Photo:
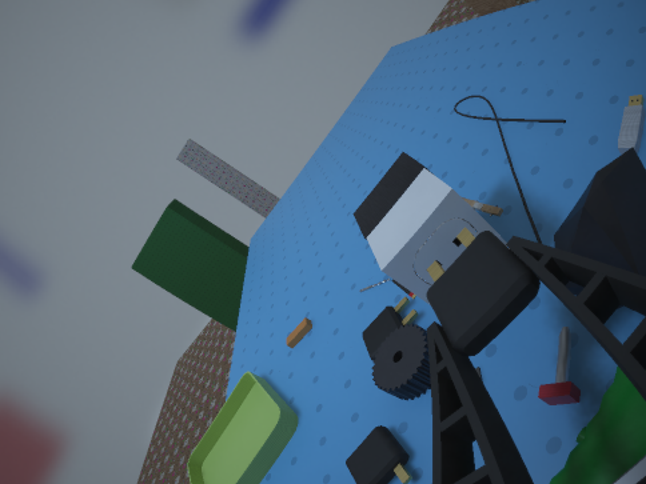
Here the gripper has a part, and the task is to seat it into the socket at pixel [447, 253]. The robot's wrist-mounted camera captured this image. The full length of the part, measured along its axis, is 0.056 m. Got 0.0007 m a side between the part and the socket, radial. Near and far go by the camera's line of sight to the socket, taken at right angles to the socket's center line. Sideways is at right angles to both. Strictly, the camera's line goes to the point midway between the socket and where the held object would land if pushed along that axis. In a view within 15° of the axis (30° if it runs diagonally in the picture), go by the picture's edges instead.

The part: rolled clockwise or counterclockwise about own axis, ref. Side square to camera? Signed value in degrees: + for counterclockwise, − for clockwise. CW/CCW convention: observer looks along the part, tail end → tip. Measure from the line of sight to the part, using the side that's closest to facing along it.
9
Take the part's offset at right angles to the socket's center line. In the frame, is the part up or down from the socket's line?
It's up from the line in the frame.
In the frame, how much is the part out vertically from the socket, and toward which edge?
1.3 mm, toward the top edge
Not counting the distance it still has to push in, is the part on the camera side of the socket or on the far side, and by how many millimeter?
On the camera side, 18.5 mm.
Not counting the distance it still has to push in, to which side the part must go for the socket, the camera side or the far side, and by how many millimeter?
To the far side, 18.5 mm.
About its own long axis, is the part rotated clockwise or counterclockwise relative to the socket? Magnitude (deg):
0°
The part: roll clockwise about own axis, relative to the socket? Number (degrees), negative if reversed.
0
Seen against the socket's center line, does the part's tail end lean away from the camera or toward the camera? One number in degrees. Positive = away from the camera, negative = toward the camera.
2
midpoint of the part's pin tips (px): (447,250)
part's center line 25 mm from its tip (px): (469,277)
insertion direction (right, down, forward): [0.08, -0.36, 0.93]
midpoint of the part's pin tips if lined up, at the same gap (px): (463,273)
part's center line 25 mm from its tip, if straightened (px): (468,276)
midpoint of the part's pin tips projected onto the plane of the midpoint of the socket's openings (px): (432,231)
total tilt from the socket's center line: 2°
